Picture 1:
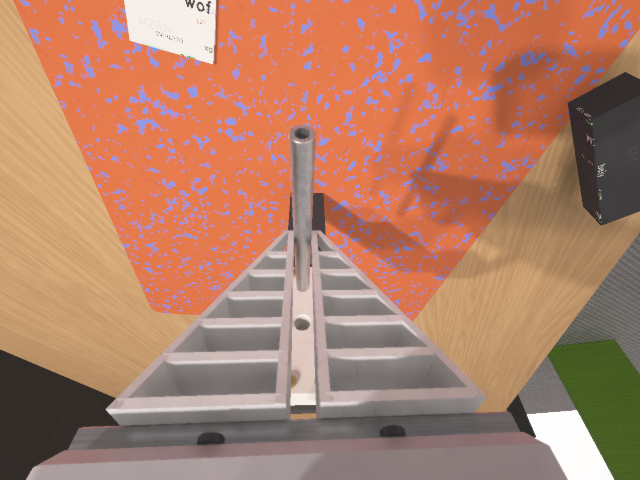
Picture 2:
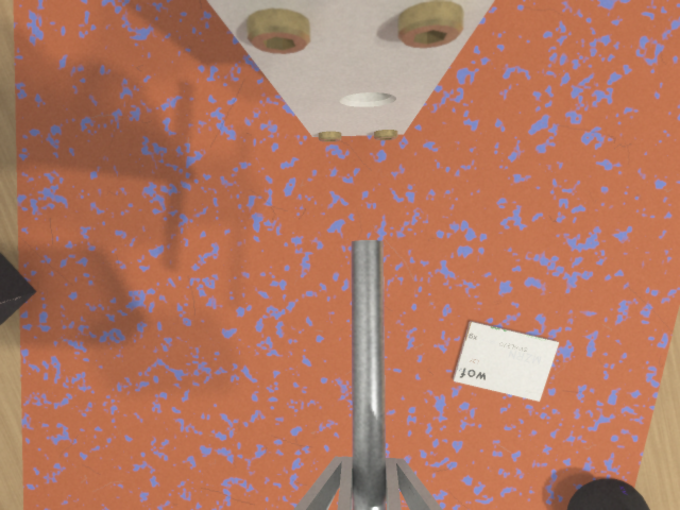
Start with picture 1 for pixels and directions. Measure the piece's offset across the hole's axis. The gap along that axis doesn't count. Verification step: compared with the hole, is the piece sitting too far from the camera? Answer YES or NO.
YES
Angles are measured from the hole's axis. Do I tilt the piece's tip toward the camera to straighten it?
Yes.
